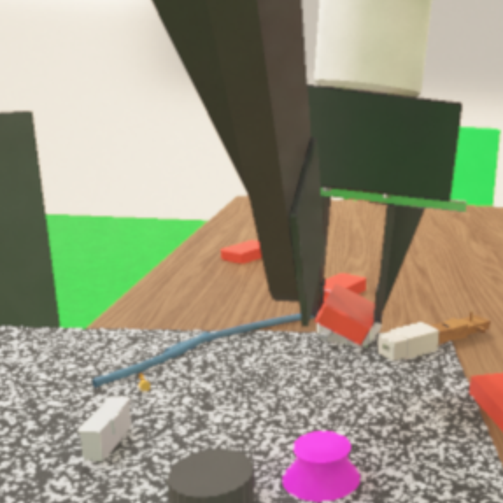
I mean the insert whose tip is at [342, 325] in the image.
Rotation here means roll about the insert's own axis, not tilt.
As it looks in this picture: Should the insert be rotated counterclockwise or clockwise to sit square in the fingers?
Counterclockwise
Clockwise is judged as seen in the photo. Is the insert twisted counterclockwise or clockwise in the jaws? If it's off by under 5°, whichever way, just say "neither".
Clockwise
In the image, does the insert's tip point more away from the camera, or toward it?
Toward
